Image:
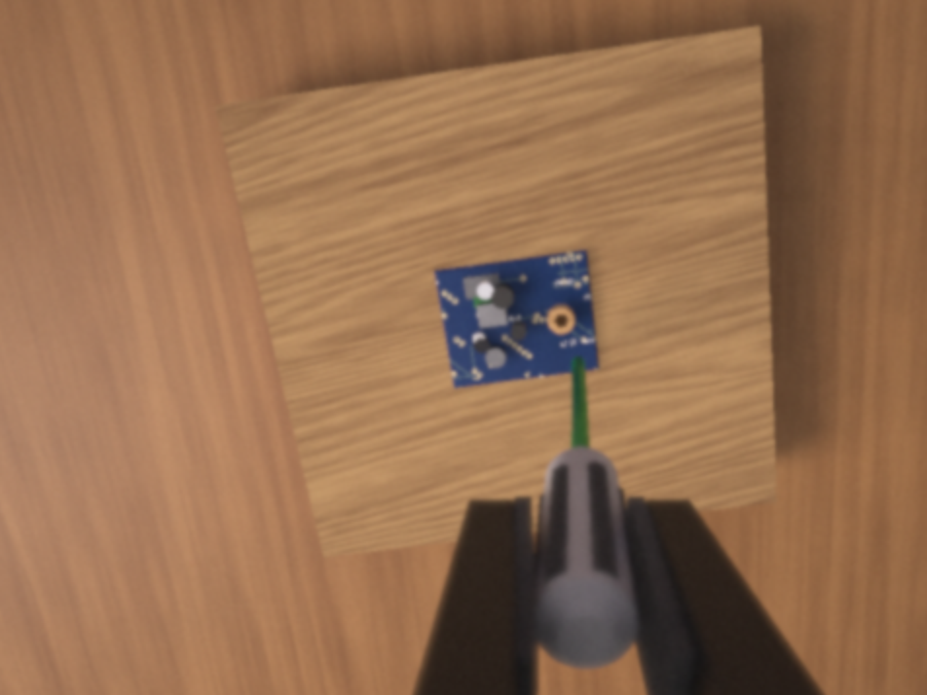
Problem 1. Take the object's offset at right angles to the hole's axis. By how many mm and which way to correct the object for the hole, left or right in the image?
4.4 mm left
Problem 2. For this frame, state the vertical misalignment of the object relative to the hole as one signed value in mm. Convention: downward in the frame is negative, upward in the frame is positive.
-9.9 mm
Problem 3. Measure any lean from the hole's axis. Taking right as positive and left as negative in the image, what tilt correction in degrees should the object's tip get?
-3.7°
